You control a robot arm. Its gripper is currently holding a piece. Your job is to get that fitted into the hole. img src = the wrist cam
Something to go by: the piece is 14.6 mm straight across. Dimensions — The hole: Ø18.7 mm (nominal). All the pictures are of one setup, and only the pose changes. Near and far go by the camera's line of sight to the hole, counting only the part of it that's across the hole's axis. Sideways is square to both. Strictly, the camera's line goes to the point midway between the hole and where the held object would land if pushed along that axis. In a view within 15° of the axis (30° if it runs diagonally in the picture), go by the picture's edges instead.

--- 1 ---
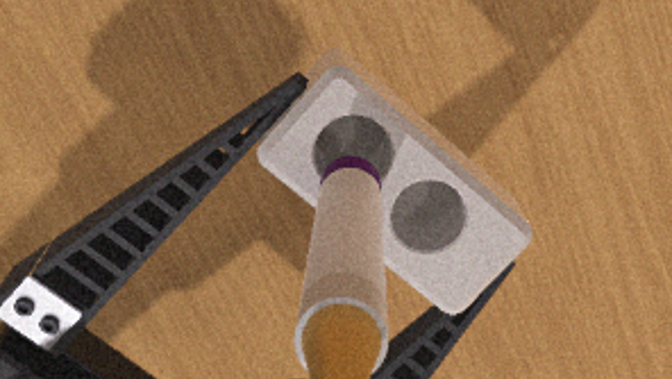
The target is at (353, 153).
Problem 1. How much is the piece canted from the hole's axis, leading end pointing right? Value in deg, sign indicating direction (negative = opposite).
3
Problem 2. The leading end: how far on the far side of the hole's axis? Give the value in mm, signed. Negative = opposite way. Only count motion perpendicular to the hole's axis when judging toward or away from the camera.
7.3
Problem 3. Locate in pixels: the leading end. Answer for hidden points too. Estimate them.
(350, 184)
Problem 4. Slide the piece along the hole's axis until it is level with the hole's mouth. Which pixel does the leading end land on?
(350, 183)
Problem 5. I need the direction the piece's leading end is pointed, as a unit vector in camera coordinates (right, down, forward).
[-0.02, -0.26, 0.97]
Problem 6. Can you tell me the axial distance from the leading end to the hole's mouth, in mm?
0.7

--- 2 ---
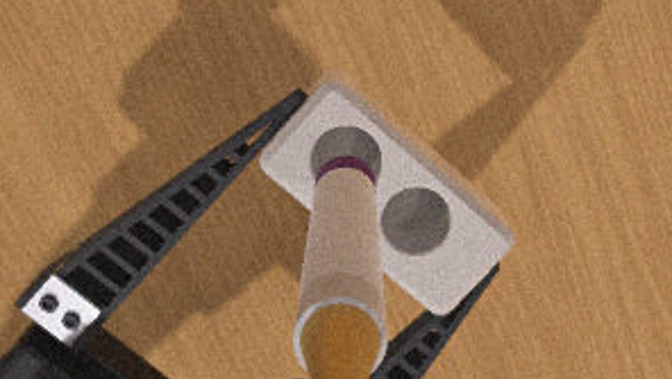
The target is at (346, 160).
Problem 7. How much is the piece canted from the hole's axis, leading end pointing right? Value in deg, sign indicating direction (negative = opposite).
0
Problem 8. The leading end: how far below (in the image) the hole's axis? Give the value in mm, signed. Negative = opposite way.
0.0
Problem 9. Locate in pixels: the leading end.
(345, 183)
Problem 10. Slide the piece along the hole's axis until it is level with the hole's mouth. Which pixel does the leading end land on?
(346, 160)
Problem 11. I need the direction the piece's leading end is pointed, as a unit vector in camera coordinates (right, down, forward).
[-0.03, -0.26, 0.97]
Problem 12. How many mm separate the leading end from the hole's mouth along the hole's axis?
Unclear from nearly end-on: probably 12 to 41 mm. A look from the side would help.

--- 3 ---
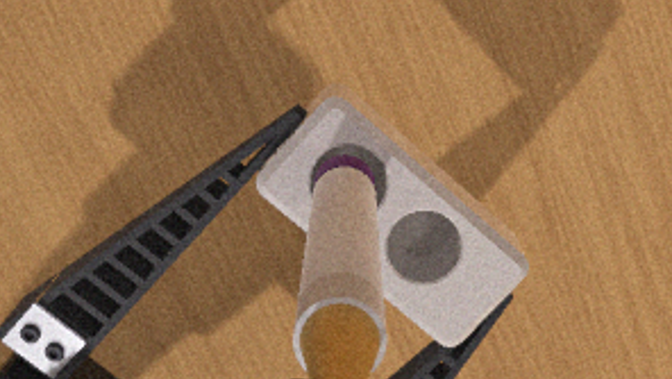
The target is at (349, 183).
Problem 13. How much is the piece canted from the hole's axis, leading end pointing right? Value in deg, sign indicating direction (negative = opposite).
0
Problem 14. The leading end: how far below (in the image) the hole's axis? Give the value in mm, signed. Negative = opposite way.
-0.7
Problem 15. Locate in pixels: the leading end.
(344, 183)
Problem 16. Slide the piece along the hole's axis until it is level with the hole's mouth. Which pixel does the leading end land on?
(344, 180)
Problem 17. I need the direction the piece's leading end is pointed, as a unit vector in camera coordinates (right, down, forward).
[-0.04, -0.26, 0.96]
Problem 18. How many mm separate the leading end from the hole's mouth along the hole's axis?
Unclear from nearly end-on: probably 0 to 19 mm. A look from the side would help.

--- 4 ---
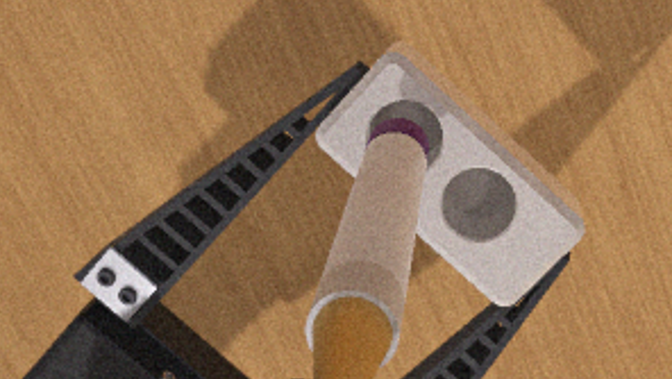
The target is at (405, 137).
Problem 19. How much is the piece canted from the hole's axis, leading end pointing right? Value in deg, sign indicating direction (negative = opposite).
-1
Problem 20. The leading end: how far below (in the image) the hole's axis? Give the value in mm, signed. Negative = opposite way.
-0.3
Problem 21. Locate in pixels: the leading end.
(398, 145)
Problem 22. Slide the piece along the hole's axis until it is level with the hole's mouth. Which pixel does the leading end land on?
(402, 136)
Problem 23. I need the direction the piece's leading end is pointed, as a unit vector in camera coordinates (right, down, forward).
[0.08, -0.34, 0.94]
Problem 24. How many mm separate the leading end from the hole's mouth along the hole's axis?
Unclear from nearly end-on: probably 0 to 27 mm. A look from the side would help.

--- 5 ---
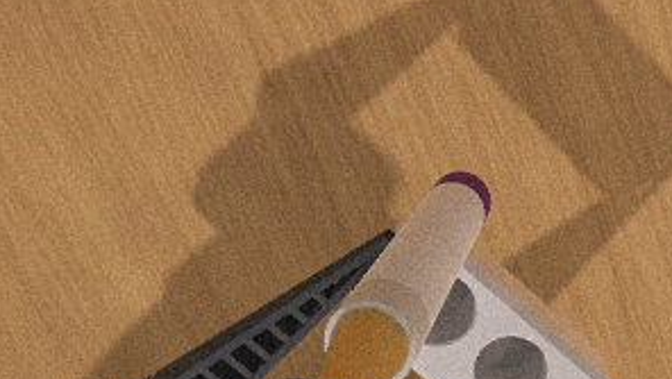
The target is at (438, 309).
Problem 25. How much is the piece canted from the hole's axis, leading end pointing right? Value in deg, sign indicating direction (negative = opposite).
11
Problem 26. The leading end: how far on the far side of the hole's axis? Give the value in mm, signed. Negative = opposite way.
-28.3
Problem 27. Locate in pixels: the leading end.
(461, 200)
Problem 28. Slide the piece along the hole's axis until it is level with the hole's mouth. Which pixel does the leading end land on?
(460, 196)
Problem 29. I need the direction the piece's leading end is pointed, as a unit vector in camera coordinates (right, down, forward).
[0.21, -0.23, 0.95]
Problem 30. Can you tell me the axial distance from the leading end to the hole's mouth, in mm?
3.4

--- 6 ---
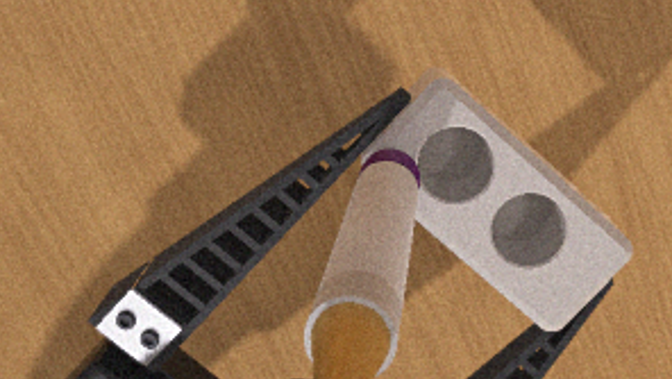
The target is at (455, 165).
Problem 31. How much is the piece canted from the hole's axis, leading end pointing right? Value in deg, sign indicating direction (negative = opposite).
6
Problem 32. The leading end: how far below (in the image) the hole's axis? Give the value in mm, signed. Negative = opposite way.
2.2
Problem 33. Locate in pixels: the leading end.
(390, 177)
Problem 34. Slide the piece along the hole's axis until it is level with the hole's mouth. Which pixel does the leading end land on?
(389, 174)
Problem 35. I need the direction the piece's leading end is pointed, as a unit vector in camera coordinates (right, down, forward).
[0.06, -0.27, 0.96]
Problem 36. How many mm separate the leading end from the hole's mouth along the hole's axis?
Unclear from nearly end-on: probably 0 to 18 mm. A look from the side would help.

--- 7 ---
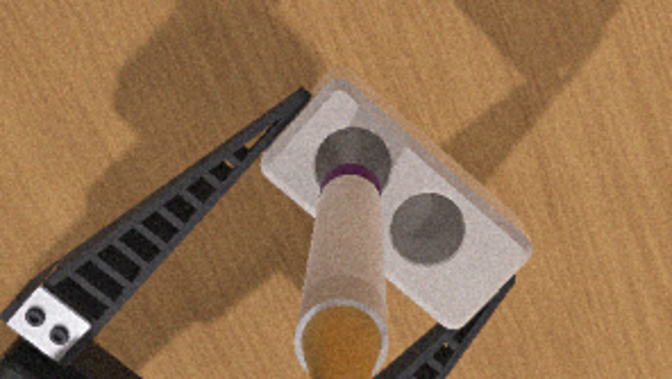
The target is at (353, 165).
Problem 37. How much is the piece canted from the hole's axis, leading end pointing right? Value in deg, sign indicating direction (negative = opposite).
1
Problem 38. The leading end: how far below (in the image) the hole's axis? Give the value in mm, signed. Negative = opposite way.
5.5
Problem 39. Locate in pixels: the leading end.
(350, 191)
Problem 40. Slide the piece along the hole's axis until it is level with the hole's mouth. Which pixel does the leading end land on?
(350, 186)
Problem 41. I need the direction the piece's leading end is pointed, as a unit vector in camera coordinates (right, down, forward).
[-0.02, -0.24, 0.97]
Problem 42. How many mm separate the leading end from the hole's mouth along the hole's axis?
Unclear from nearly end-on: probably 0 to 21 mm. A look from the side would help.

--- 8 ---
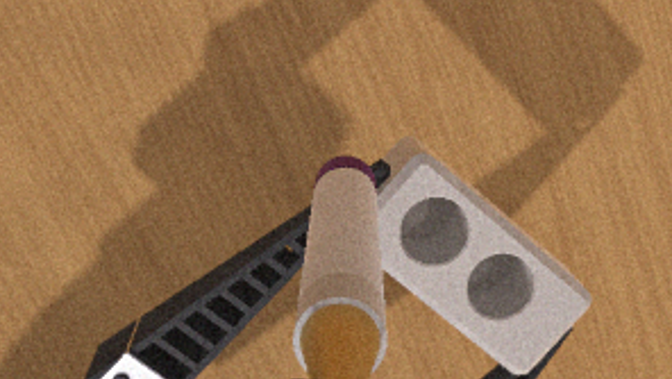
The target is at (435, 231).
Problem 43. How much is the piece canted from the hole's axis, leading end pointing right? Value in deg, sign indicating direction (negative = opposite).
6
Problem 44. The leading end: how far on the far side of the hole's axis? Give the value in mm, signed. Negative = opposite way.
-28.9
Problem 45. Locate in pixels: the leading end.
(345, 183)
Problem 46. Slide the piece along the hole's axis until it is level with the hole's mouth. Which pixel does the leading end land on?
(337, 165)
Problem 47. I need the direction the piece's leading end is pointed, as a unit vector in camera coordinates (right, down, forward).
[-0.03, -0.26, 0.97]
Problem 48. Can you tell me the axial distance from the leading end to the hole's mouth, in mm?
18.1
